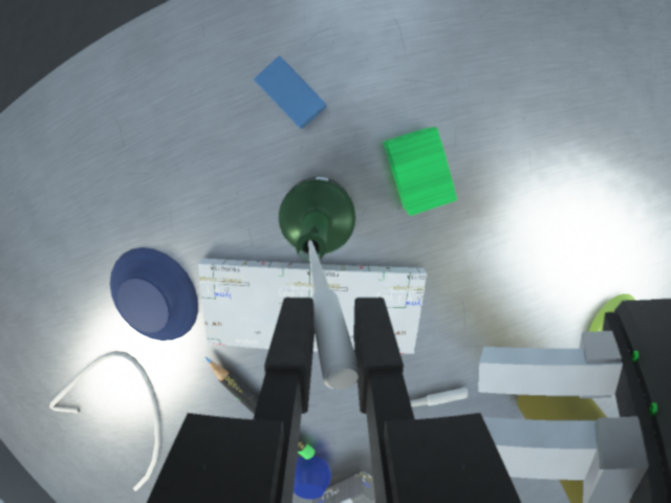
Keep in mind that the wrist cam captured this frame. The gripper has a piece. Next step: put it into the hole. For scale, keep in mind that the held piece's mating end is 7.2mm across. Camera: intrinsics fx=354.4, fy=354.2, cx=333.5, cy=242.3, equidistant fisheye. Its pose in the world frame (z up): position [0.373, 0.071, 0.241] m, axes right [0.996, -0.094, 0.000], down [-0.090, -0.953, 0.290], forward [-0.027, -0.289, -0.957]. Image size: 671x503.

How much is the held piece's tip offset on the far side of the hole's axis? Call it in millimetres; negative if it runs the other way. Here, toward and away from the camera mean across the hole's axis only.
-3.9
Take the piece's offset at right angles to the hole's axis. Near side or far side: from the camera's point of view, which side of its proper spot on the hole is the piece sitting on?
Near side
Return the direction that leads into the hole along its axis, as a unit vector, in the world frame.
[0.00, 0.00, -1.00]
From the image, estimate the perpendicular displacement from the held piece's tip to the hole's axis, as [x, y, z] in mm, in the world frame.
[-0.3, -4.0, 0.0]
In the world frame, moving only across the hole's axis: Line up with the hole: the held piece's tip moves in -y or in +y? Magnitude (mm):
-y, 4.0 mm
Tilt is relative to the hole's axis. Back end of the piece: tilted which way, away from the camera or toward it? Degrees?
Away from the camera, 6.2°
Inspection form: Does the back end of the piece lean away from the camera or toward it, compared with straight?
The back end leans 6.2° away from the camera.
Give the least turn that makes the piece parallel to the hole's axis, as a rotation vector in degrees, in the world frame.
[-9, -8, 0]
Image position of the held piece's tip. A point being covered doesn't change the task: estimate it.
(310, 241)
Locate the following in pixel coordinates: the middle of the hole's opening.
(310, 247)
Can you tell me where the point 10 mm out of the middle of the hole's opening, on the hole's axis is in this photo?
(309, 254)
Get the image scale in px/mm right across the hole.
2.1
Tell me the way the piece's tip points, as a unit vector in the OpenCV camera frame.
[-0.16, -0.42, 0.89]
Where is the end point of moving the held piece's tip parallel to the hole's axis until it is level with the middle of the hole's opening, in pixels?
(310, 239)
